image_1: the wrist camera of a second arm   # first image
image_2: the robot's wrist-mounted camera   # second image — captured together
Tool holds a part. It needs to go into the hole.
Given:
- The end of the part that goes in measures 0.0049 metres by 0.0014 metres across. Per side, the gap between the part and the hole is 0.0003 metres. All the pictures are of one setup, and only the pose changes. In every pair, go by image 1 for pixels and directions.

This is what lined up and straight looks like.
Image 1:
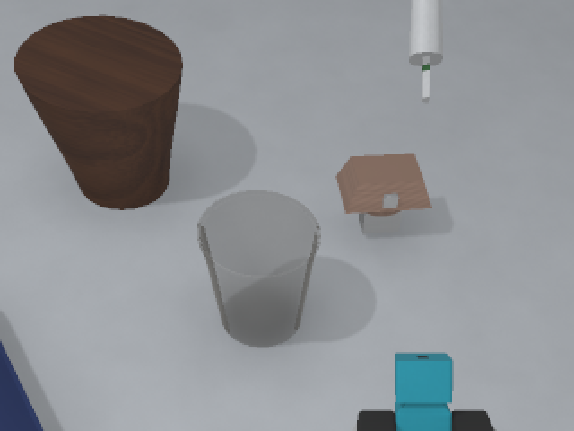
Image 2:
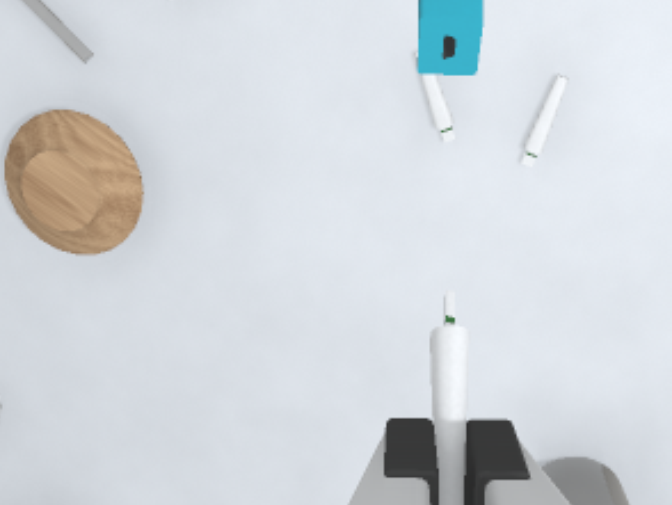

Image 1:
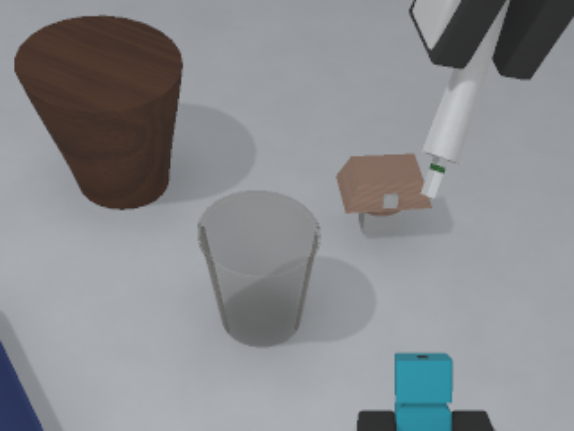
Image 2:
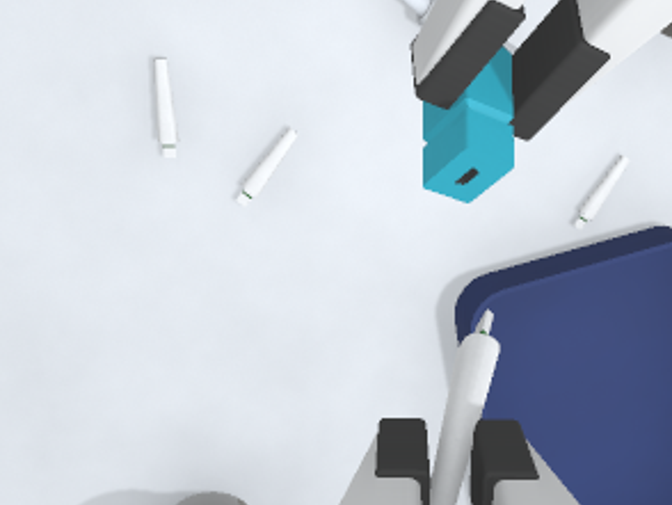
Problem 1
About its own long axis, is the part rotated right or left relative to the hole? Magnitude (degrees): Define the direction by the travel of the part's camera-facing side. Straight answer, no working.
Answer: 16° right
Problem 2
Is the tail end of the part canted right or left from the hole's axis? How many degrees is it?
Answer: 19° right
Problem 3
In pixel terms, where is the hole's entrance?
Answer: [422, 356]
